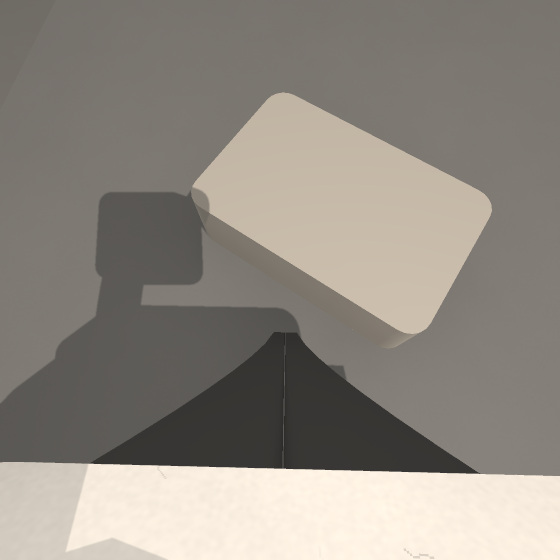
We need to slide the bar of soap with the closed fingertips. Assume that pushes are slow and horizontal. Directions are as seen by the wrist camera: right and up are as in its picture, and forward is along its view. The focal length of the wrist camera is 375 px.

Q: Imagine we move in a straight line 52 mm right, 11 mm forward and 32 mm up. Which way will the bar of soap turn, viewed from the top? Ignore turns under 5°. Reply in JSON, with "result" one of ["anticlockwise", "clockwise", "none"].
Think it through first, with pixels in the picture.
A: The push goes from (285, 337) to (437, 238).
In the picture, it goes mostly right.
The center of mass is at (334, 217). Projected to the push's height, it's at (336, 210).
The push's line passes below the center of mass.
Pushing right, below the center of mass, turns it counterclockwise.
Answer: {"result": "anticlockwise"}

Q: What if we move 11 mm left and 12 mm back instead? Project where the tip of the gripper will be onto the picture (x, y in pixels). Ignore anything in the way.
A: (244, 343)

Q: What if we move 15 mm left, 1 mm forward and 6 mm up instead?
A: (237, 317)
